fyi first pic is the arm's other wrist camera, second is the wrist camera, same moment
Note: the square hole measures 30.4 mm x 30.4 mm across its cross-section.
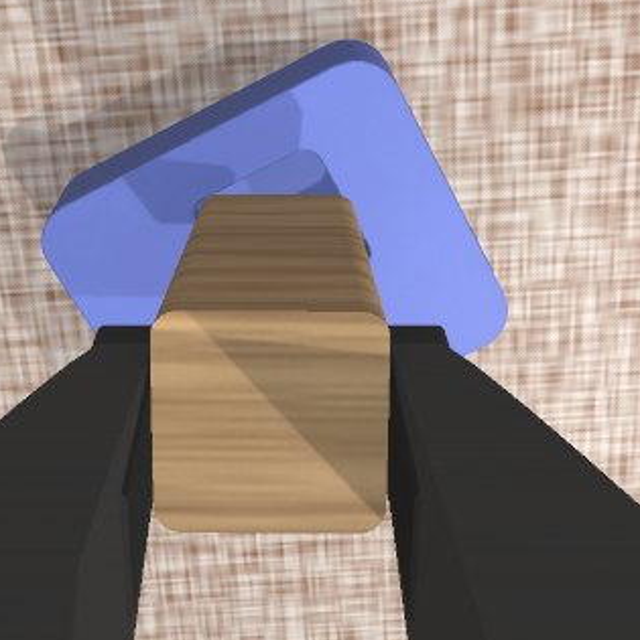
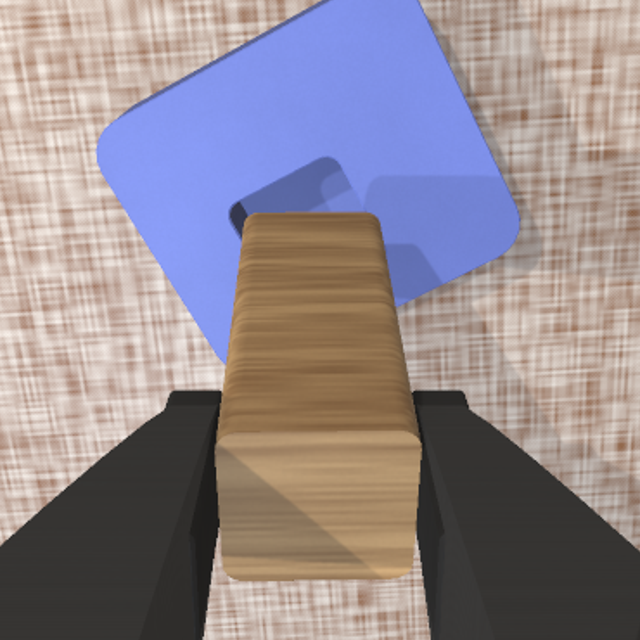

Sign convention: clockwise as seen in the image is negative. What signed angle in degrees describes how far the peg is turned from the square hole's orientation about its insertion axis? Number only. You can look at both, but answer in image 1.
-28
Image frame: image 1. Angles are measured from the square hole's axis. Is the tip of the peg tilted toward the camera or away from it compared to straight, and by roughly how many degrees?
Away from the camera, 9°
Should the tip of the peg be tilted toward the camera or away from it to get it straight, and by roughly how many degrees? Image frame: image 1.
Toward the camera, 9°
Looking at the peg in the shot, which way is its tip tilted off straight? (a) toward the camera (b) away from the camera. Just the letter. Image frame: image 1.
b
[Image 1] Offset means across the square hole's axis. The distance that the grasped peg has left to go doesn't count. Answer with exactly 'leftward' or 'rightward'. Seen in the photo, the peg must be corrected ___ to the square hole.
rightward
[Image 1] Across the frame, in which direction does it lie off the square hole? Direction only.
left
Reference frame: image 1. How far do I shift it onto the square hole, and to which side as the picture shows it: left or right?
1 mm to the right
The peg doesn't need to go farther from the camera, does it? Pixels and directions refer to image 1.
Yes, it does.
